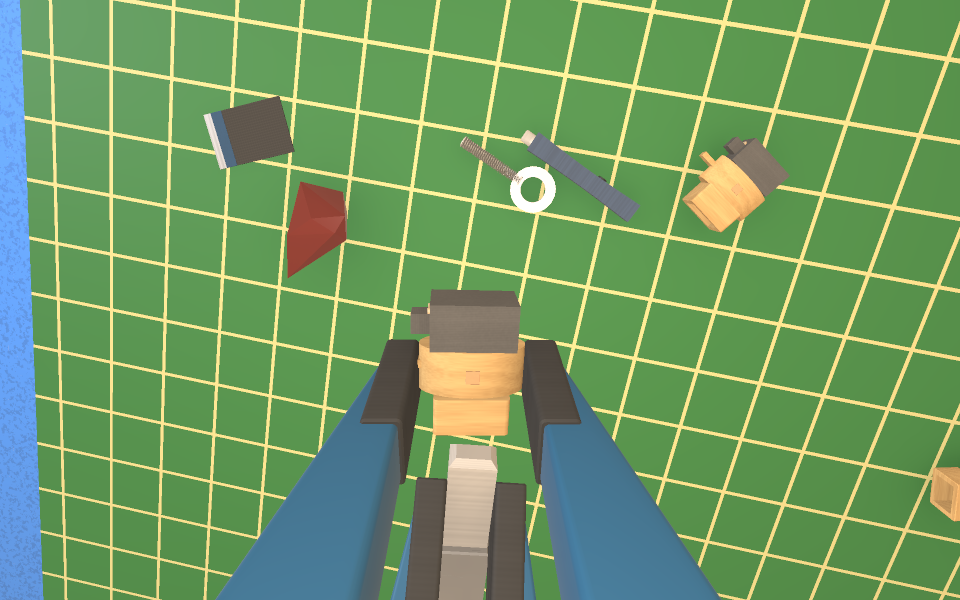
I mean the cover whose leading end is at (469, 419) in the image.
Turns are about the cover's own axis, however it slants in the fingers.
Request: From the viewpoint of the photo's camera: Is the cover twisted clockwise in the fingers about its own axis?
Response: no

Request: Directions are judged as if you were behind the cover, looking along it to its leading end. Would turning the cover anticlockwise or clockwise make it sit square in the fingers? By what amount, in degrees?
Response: 3° clockwise

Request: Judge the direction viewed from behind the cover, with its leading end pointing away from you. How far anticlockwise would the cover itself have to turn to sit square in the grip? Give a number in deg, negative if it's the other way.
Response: -3
